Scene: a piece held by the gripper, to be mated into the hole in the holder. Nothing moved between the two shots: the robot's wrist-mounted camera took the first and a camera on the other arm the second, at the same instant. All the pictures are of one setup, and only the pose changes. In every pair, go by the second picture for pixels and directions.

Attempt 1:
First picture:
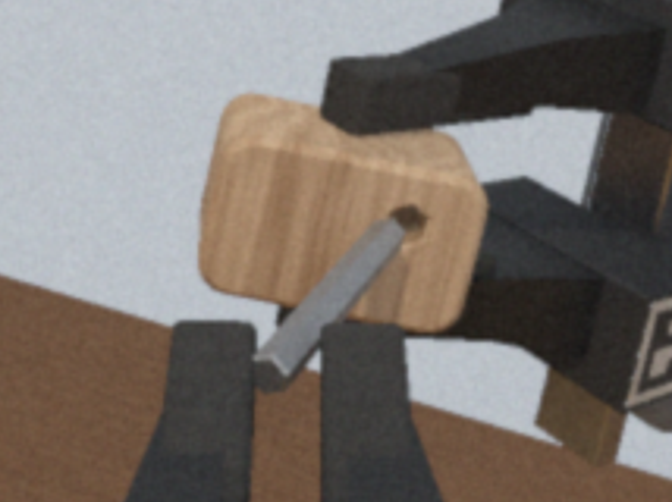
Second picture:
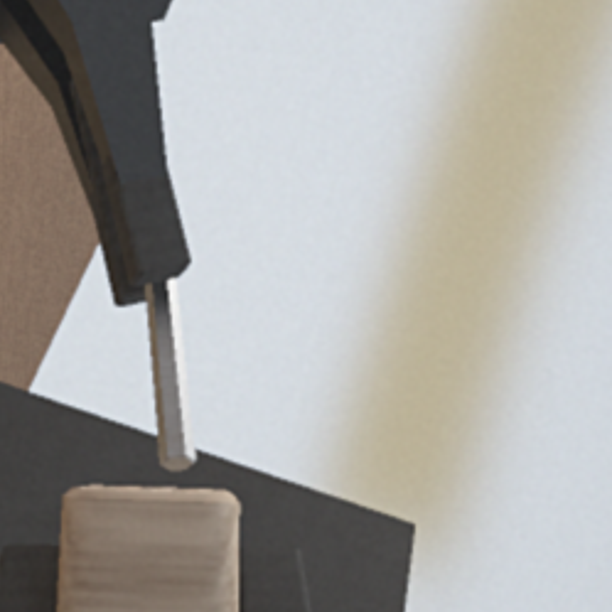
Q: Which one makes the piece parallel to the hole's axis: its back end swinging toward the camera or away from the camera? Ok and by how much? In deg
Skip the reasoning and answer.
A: toward, 25°
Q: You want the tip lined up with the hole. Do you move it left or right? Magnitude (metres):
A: right, 0.0001 m
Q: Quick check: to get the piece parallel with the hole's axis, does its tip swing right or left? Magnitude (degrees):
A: left, 7°
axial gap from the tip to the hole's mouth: 0.0028 m

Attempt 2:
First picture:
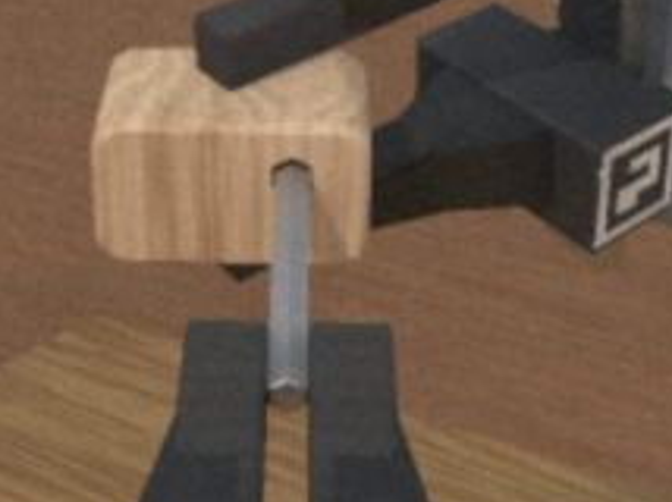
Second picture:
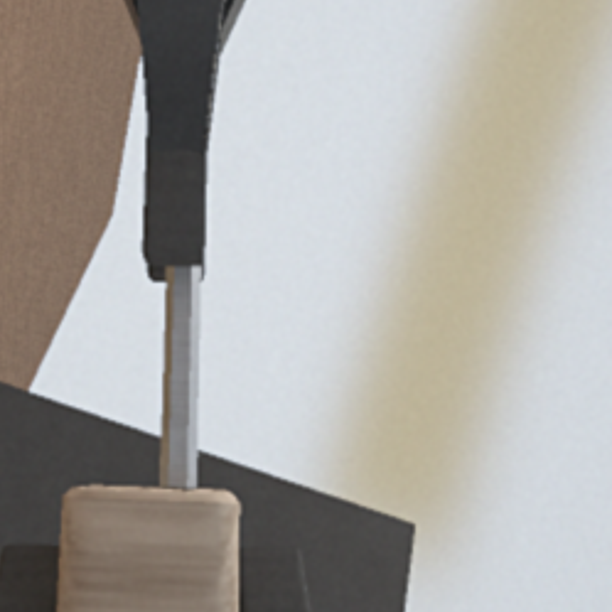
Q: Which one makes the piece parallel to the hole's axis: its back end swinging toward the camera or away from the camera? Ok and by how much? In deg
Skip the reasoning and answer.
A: 0°
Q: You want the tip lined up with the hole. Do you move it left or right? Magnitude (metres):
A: 0.0000 m
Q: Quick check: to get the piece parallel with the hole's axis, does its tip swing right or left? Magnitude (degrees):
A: 0°
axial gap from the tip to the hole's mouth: 0.0001 m
